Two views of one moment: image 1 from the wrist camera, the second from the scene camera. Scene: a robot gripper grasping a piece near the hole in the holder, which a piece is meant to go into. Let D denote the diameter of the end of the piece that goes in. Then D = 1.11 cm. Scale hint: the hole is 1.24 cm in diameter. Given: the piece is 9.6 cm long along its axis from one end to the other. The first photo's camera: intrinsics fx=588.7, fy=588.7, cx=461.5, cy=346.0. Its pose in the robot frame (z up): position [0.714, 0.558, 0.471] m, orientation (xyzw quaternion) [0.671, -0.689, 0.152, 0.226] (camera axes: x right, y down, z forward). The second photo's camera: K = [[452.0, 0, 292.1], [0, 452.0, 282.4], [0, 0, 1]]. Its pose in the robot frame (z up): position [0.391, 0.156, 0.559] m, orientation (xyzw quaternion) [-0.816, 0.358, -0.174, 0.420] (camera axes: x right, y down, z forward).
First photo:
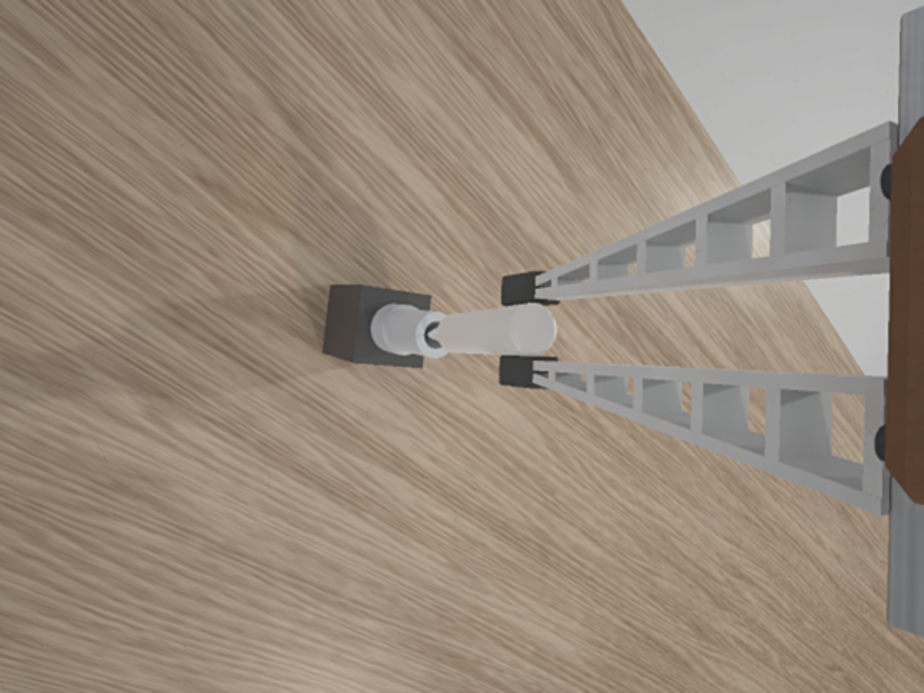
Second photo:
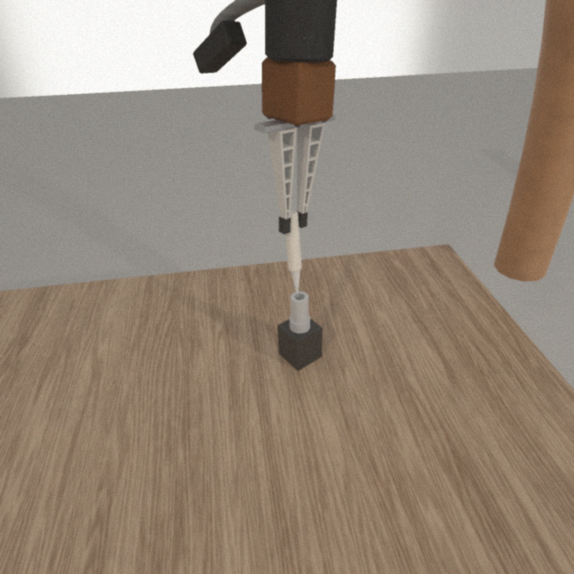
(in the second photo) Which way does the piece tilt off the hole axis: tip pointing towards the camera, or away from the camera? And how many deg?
Towards, 11.1°
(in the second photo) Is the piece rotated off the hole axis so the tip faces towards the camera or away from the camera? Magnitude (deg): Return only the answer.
Towards, 11.1°
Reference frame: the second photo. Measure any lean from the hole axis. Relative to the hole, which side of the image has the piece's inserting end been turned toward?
Right
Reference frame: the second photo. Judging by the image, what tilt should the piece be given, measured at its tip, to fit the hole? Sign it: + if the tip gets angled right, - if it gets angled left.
-3.5°
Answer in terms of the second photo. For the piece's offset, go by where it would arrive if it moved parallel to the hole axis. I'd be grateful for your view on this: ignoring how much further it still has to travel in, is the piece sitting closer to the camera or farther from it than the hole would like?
farther
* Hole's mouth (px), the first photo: (436, 335)
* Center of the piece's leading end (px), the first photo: (430, 334)
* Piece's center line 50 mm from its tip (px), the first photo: (473, 332)
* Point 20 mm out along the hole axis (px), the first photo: (459, 338)
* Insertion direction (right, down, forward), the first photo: [-0.52, -0.09, 0.85]
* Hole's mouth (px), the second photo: (299, 296)
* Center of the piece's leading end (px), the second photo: (297, 293)
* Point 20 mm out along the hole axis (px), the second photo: (299, 282)
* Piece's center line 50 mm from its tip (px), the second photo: (293, 252)
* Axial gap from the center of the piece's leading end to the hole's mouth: 2.1 mm
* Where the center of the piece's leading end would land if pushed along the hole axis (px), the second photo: (297, 295)
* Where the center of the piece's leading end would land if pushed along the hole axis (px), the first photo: (428, 334)
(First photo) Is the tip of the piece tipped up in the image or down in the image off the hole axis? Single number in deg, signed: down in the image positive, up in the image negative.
3.7
